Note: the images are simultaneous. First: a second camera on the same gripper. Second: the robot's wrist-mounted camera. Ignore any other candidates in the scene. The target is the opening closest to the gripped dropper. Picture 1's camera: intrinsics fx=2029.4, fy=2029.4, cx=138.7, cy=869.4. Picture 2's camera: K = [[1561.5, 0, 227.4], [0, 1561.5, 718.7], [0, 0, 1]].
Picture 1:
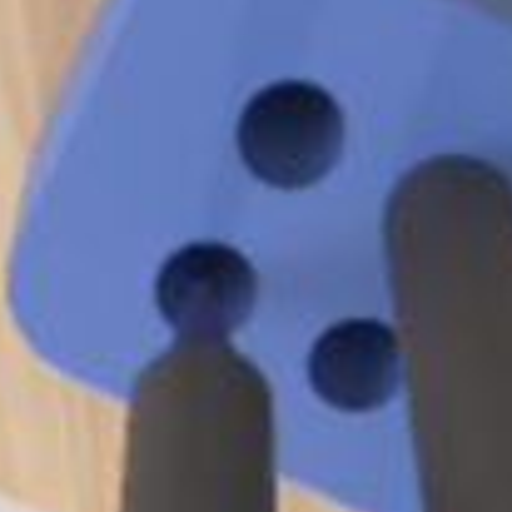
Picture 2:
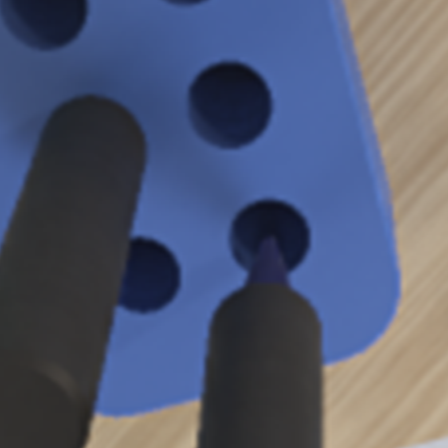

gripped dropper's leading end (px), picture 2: [269, 243]
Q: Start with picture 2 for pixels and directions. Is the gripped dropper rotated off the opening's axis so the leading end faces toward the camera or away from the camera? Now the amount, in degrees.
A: 0.0°
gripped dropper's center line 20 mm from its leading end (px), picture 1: [201, 372]
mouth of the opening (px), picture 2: [269, 239]
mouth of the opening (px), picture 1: [206, 291]
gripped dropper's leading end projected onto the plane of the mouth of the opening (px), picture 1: [202, 287]
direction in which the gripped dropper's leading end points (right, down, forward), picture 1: [0.03, -0.63, 0.77]
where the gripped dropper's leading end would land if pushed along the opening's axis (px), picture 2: [269, 243]
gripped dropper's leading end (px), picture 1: [202, 288]
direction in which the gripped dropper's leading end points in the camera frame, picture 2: [0.04, -0.64, 0.77]
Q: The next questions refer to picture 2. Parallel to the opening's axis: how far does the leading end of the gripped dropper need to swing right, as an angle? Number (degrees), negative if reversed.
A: -0.2
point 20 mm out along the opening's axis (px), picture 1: [204, 376]
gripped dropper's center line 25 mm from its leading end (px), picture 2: [265, 325]
